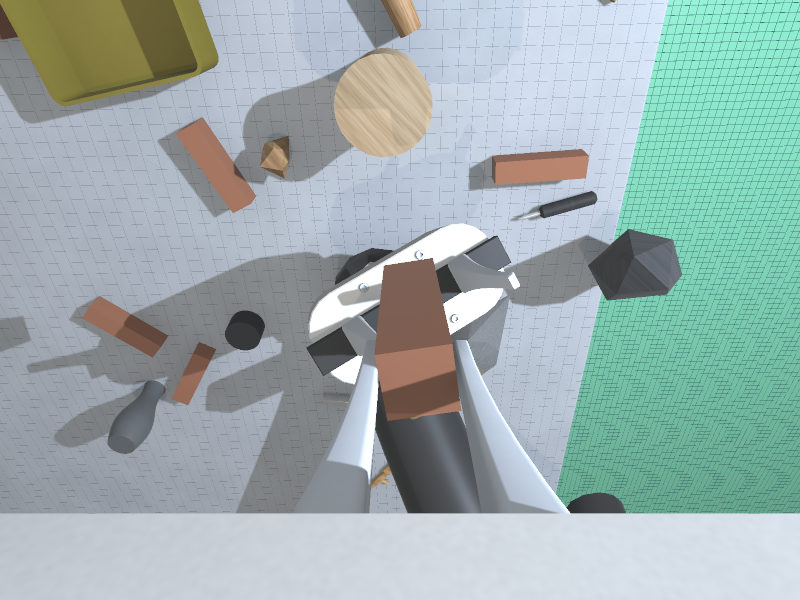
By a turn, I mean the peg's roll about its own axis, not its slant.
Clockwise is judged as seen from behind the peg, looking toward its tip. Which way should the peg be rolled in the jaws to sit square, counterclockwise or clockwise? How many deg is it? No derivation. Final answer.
clockwise, 9°
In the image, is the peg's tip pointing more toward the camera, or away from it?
away
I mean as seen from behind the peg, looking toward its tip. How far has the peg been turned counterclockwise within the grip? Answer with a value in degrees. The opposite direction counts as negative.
9
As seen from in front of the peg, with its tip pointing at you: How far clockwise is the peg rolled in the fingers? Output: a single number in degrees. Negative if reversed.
9
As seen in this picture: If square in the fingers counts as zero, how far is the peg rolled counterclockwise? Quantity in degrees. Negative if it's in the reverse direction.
9
